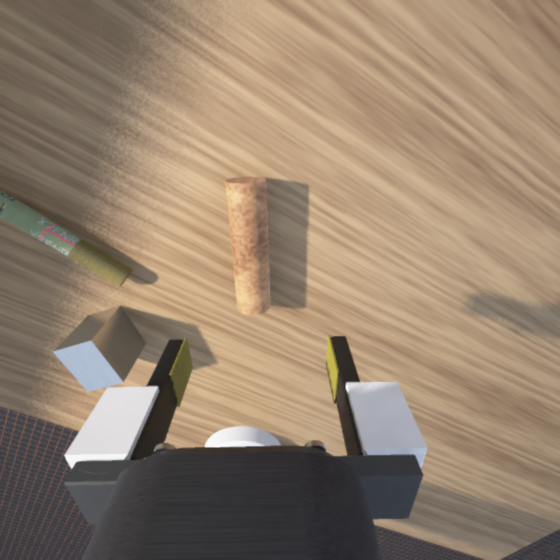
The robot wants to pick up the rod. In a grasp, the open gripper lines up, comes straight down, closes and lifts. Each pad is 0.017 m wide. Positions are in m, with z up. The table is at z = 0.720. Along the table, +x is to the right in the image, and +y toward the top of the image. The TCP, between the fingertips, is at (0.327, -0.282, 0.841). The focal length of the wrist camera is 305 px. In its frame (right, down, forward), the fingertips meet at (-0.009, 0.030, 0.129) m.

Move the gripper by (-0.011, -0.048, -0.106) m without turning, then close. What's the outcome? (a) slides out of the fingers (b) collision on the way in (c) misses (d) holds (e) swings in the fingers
d

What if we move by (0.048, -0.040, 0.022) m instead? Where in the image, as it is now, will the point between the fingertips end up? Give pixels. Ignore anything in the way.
(372, 459)

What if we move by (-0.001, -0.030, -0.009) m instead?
(259, 386)

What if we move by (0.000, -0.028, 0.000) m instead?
(260, 398)

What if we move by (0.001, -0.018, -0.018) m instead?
(264, 354)
